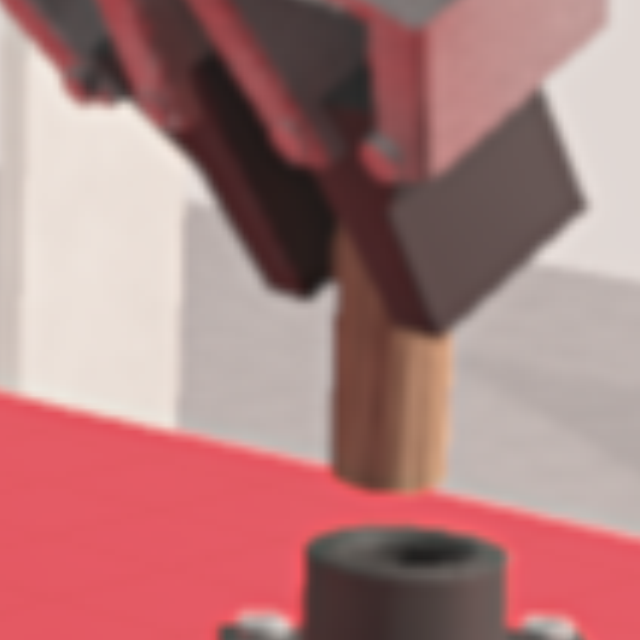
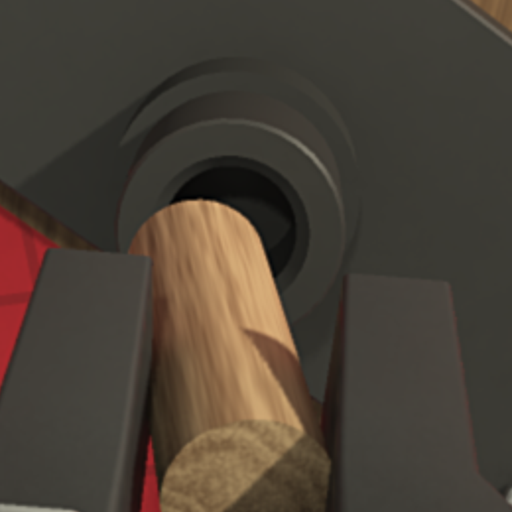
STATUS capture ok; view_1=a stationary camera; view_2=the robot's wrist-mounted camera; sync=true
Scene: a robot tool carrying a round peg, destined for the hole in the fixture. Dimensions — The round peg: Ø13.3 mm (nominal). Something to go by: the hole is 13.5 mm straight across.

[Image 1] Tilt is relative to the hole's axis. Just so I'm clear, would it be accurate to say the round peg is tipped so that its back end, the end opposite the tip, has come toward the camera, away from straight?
Yes
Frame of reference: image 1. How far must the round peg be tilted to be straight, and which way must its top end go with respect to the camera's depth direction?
11.2 degrees, top end away from the camera
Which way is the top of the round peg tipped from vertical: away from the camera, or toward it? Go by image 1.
toward
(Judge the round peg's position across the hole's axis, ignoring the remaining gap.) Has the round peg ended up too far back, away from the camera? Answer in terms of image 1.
Yes
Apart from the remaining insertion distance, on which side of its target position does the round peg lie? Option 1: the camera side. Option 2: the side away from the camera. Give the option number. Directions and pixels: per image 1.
2
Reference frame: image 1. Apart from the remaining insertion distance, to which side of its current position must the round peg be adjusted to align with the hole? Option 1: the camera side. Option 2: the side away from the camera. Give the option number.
1
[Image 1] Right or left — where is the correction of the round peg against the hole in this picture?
Right
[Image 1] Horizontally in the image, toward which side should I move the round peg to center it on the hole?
The right.
